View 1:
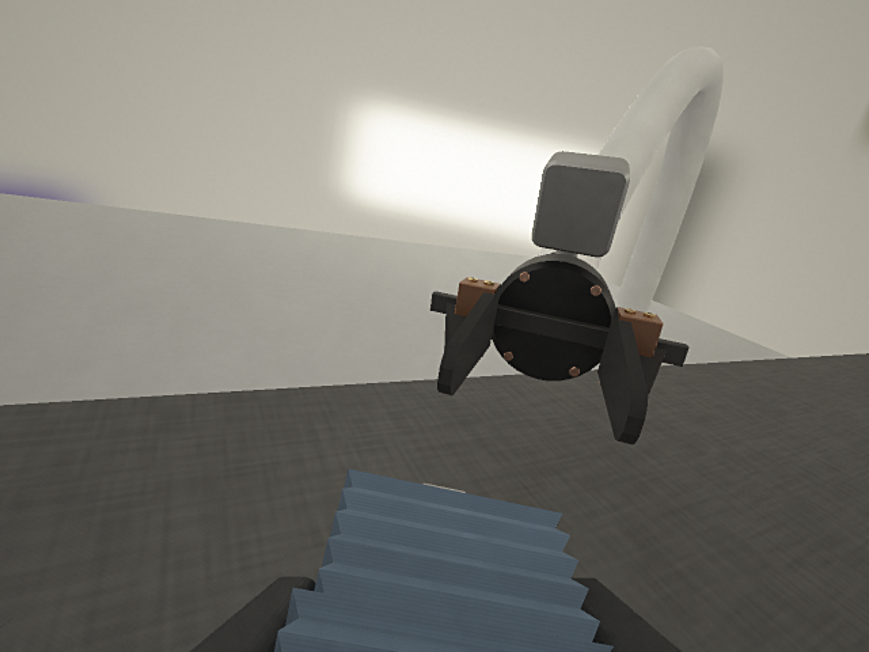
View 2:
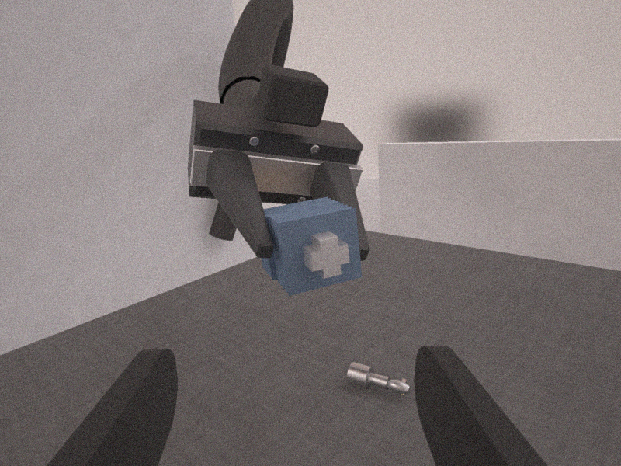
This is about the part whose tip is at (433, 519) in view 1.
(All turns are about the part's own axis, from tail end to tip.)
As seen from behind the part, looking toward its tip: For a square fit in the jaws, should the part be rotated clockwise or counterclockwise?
Counterclockwise
